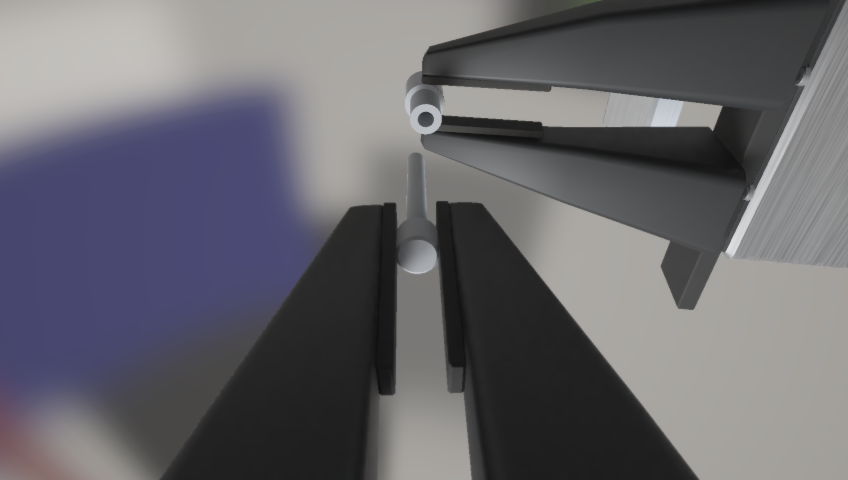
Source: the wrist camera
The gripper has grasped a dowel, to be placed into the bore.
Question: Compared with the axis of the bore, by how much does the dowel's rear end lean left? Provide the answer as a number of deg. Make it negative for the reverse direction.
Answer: 0

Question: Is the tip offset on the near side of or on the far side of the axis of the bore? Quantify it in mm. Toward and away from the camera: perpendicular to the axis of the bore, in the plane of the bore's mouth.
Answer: 2.4 mm to the far side

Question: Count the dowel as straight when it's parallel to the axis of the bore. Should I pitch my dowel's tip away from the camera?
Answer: No.

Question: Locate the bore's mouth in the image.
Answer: (425, 119)

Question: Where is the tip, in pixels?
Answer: (415, 159)

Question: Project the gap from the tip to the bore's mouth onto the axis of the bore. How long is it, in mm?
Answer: 19.4 mm

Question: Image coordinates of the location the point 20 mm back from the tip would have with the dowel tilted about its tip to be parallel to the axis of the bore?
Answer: (416, 201)

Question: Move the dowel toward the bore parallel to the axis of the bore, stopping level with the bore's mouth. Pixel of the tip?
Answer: (415, 128)
